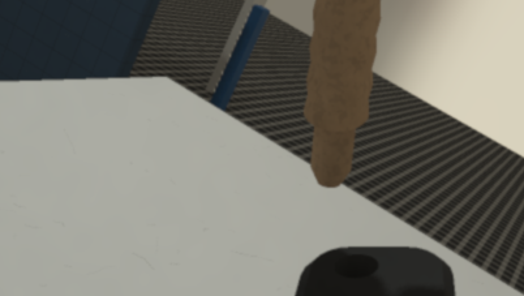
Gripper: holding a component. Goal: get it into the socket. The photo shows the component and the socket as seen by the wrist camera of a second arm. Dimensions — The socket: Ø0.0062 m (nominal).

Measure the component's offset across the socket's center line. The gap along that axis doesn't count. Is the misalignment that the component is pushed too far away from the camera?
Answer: Yes
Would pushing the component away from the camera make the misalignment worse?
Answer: Yes
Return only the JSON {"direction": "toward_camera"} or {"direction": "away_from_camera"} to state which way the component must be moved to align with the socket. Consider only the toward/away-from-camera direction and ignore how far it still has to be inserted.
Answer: {"direction": "toward_camera"}
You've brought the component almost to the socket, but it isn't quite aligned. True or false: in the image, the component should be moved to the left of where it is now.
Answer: False
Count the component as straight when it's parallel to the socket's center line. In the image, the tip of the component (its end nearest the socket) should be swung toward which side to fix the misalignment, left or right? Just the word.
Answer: right
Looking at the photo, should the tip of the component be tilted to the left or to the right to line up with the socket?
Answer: To the right.
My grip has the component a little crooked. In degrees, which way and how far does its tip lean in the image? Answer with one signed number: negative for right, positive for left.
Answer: 8°
